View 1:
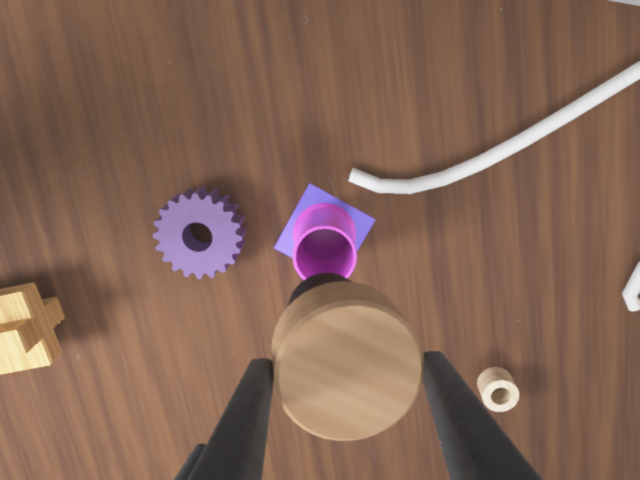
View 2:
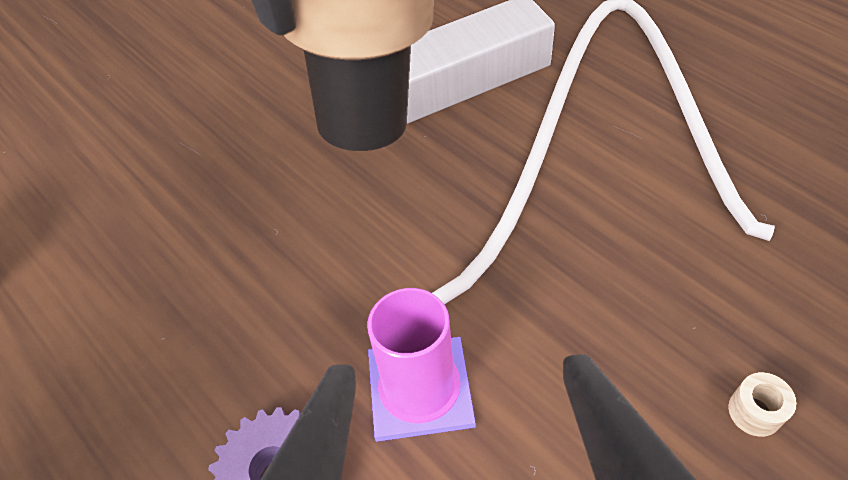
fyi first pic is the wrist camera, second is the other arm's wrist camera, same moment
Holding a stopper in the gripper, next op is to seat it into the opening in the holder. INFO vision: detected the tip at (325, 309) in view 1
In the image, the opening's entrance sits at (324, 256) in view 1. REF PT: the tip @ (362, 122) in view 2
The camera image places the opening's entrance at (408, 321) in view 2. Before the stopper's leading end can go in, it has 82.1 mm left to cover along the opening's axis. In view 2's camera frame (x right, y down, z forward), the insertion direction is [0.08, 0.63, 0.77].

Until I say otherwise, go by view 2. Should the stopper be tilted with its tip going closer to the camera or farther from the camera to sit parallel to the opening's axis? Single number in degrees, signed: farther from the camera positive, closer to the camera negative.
3.4

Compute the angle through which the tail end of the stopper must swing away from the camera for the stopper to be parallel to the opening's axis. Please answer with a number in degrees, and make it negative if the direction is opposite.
-3.4
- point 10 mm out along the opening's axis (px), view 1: (324, 263)
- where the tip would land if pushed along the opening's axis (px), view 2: (397, 308)
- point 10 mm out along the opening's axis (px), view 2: (405, 304)
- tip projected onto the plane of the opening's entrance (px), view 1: (324, 242)
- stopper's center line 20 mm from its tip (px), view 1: (335, 334)

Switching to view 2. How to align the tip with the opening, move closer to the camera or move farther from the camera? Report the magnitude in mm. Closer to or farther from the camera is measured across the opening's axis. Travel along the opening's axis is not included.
5.5 mm closer

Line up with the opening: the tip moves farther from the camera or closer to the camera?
closer
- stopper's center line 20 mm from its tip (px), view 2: (357, 50)

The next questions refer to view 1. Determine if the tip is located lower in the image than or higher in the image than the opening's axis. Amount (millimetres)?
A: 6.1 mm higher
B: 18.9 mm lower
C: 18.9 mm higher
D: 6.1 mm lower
A

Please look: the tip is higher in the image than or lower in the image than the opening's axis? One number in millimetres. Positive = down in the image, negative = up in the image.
-6.1
